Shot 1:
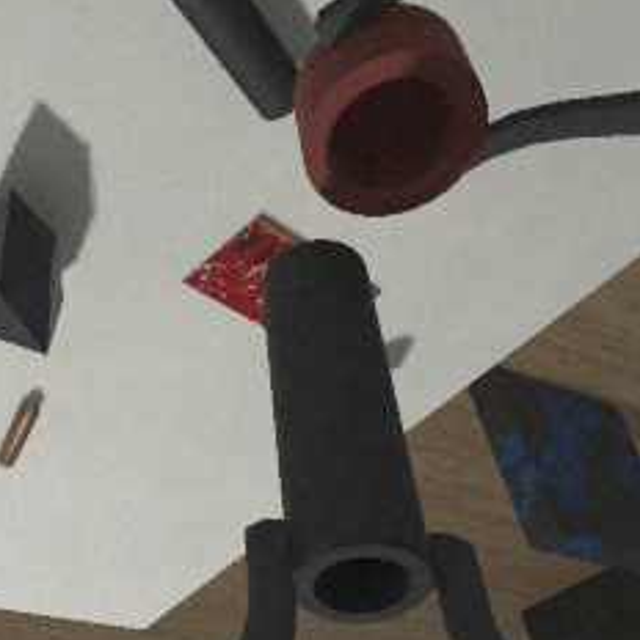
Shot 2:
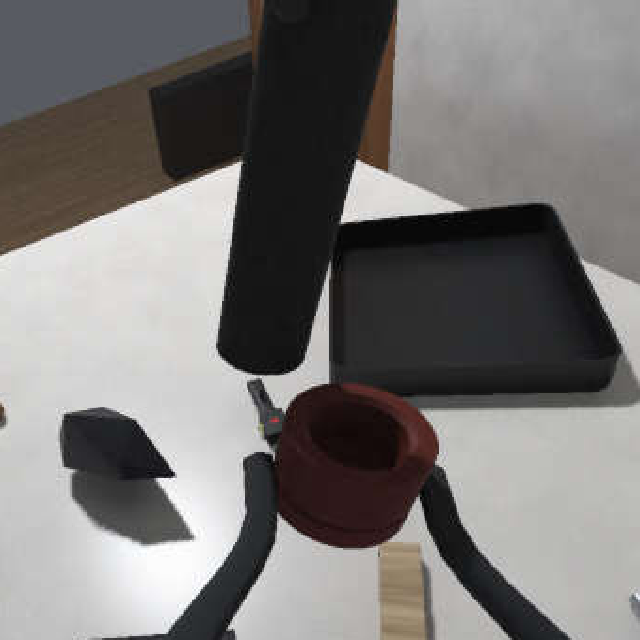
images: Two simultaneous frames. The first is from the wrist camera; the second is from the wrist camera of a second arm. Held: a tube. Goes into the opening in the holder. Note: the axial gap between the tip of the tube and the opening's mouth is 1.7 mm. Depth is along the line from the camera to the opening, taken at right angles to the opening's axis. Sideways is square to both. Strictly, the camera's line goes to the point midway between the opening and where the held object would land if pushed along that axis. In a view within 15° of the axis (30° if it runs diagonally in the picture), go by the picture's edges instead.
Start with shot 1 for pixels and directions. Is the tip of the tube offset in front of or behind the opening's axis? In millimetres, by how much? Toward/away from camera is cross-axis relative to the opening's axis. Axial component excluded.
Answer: 27 mm behind
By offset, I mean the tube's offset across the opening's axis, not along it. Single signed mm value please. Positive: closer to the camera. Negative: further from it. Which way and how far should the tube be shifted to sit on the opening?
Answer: 27
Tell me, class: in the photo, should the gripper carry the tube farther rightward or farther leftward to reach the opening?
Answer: It should carry it farther rightward.
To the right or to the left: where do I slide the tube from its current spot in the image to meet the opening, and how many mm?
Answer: To the right, 21 mm
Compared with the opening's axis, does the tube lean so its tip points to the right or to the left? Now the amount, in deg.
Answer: 0 degrees
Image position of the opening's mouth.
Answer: (393, 139)
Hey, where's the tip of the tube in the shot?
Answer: (314, 283)
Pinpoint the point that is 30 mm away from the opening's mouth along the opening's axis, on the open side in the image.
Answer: (419, 221)
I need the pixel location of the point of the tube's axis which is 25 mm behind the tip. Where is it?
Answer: (325, 354)
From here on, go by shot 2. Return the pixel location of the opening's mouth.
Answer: (360, 429)
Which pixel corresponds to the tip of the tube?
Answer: (260, 348)
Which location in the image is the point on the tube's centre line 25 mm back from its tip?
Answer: (278, 260)
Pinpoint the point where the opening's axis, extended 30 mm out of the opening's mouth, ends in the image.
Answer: (401, 318)
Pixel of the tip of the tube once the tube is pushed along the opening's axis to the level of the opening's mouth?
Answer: (259, 354)
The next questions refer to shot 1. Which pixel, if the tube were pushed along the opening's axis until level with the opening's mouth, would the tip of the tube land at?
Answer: (313, 279)
